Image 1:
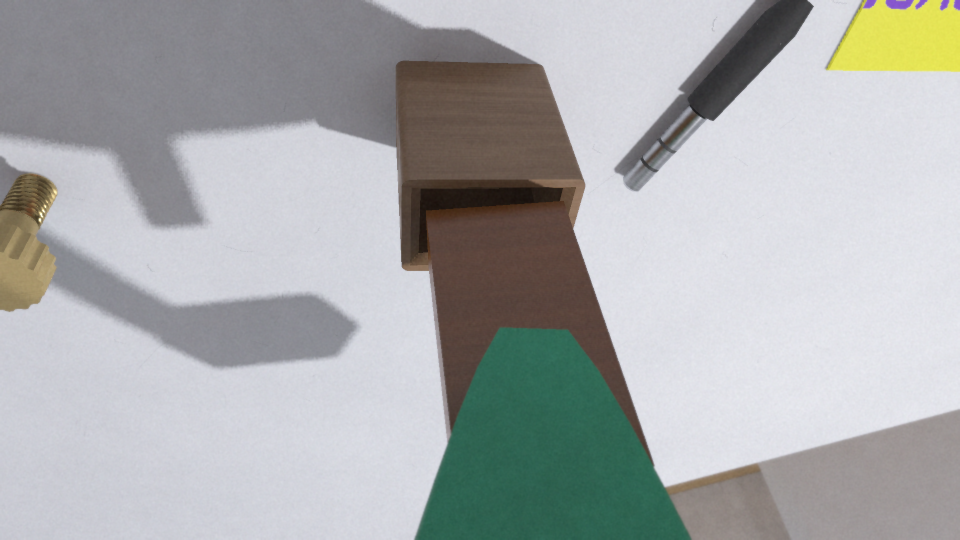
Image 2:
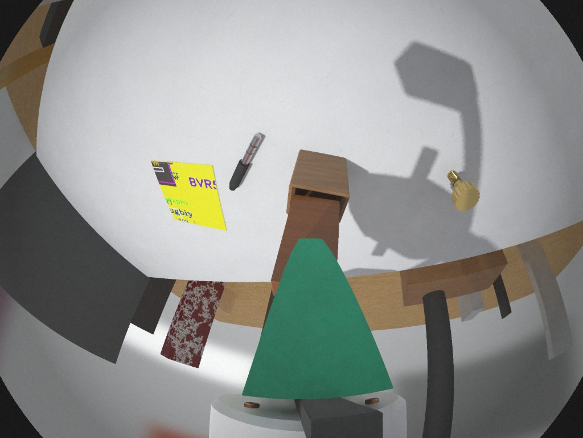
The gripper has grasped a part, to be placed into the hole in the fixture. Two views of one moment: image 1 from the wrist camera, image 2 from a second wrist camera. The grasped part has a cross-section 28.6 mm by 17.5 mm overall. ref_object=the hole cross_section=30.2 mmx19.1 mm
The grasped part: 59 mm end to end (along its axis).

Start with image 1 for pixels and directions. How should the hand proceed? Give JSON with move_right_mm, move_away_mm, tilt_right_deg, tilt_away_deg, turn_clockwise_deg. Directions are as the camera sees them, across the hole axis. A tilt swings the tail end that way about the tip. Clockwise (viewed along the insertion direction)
{"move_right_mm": -0.6, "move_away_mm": -0.1, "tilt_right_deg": -1, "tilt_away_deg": 1, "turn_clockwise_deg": 4}
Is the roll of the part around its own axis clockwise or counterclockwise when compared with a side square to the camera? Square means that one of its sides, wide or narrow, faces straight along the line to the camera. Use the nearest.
clockwise
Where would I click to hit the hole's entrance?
(489, 227)
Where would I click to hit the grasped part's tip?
(493, 234)
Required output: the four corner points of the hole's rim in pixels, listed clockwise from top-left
(421, 195), (565, 194), (548, 256), (419, 259)
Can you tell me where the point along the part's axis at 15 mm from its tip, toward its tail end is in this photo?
(504, 286)
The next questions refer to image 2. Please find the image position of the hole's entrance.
(316, 205)
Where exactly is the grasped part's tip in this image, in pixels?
(315, 207)
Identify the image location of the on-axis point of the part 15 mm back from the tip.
(312, 224)
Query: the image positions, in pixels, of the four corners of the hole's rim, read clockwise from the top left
(295, 189), (342, 198), (335, 219), (292, 211)
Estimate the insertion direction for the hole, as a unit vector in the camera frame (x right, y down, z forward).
[0.16, -0.72, 0.67]
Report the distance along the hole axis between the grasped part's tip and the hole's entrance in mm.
2.1 mm
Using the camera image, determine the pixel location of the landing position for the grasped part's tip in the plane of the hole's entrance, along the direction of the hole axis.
(315, 205)
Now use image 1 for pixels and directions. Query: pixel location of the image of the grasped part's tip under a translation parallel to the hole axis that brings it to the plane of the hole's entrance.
(492, 227)
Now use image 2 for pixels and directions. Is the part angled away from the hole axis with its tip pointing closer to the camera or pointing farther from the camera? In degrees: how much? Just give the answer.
1° closer
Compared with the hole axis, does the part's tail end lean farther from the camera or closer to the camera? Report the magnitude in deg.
1° farther
